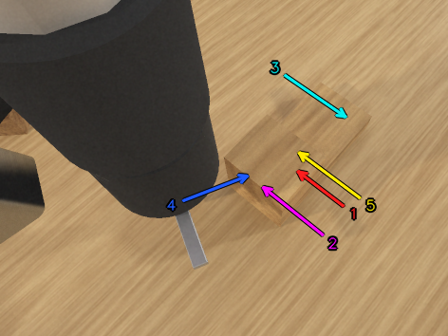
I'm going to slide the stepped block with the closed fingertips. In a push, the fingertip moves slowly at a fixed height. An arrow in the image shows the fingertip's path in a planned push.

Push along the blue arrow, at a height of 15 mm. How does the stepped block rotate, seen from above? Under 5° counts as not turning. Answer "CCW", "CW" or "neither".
neither
